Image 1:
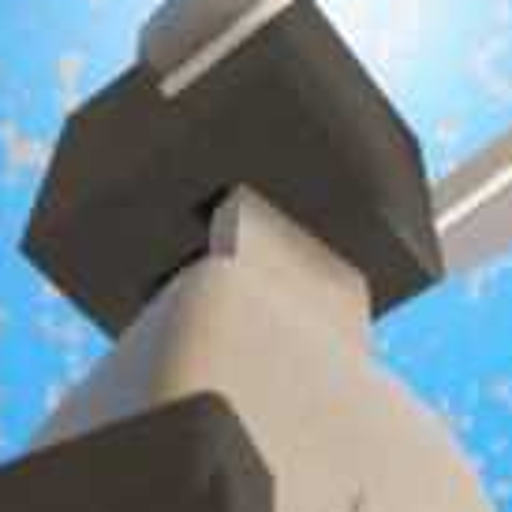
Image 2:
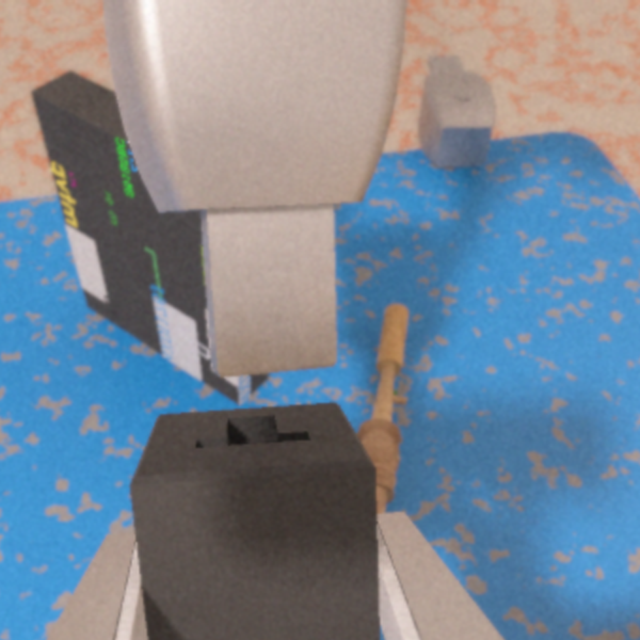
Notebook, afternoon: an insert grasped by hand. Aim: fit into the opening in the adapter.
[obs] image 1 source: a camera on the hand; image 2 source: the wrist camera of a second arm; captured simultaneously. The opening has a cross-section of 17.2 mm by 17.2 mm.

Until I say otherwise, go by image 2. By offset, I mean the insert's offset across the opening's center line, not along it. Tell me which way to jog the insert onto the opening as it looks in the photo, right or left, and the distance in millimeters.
Left, 2 millimeters

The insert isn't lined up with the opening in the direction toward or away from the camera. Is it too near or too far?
Too near
